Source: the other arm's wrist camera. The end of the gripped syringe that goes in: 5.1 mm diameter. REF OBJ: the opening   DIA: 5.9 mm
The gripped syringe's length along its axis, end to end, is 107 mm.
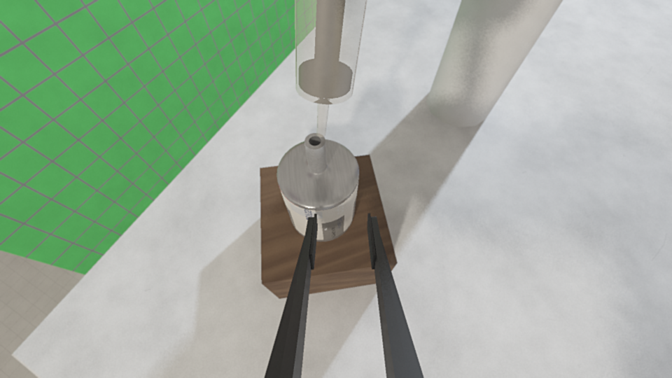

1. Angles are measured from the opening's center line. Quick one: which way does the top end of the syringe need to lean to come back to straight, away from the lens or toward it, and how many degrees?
Toward the lens, 12°
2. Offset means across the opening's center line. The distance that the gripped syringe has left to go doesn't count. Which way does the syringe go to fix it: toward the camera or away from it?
Toward the camera, 1 mm.
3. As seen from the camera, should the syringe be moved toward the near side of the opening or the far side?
near
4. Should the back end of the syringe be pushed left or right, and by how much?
Left, 7°
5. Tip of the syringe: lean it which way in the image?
Right
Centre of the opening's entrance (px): (314, 140)
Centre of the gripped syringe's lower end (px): (321, 134)
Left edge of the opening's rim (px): (308, 141)
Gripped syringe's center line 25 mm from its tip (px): (324, 84)
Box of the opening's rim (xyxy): [308, 136, 321, 145]
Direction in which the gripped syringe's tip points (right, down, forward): [-0.10, 0.67, 0.73]
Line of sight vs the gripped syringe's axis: 52 deg
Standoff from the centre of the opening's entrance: 3 mm
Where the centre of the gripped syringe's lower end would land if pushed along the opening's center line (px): (321, 138)
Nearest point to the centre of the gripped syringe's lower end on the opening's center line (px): (314, 136)
